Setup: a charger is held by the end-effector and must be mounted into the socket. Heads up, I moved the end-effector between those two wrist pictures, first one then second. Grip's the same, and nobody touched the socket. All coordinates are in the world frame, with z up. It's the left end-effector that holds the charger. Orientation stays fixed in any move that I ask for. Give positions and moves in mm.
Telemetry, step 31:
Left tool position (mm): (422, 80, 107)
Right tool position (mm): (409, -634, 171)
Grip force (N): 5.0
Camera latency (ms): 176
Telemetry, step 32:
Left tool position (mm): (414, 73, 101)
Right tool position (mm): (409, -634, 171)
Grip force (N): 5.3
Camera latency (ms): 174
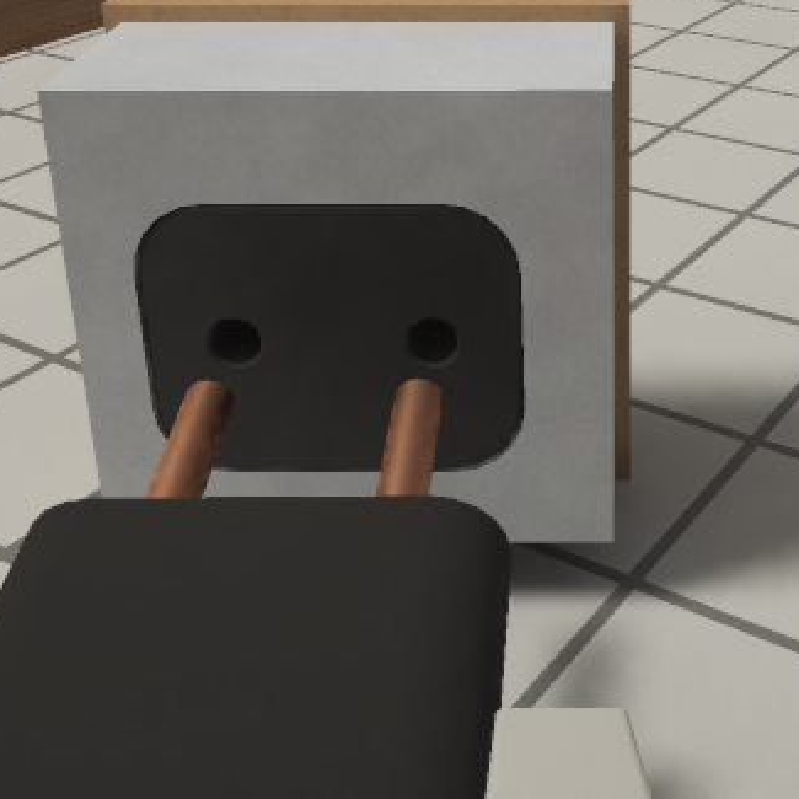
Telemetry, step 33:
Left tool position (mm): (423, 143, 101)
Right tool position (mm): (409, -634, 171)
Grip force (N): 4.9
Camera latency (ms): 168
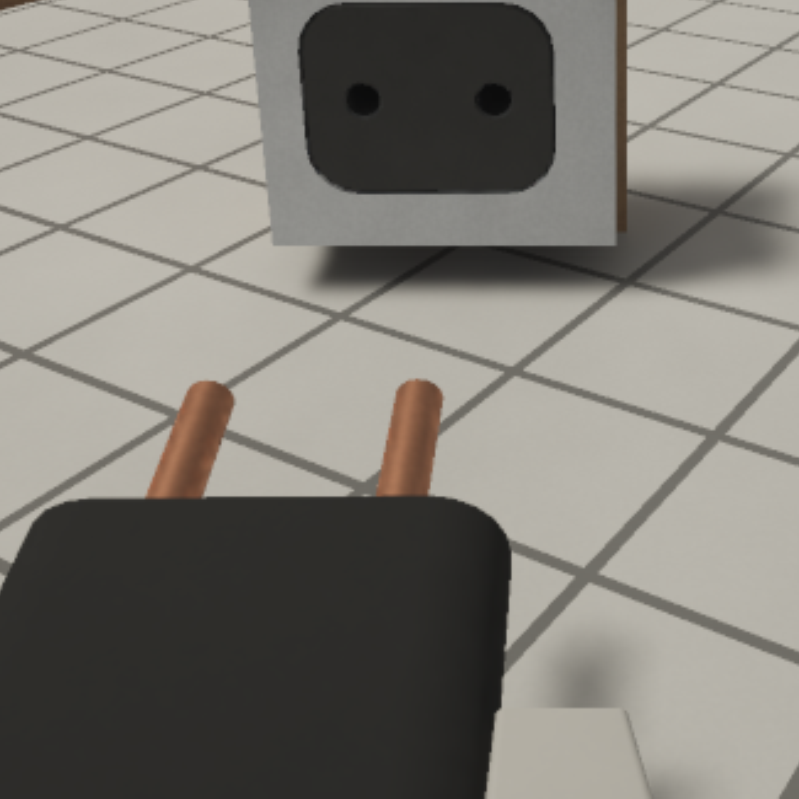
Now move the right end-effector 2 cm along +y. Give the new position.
(409, -614, 171)
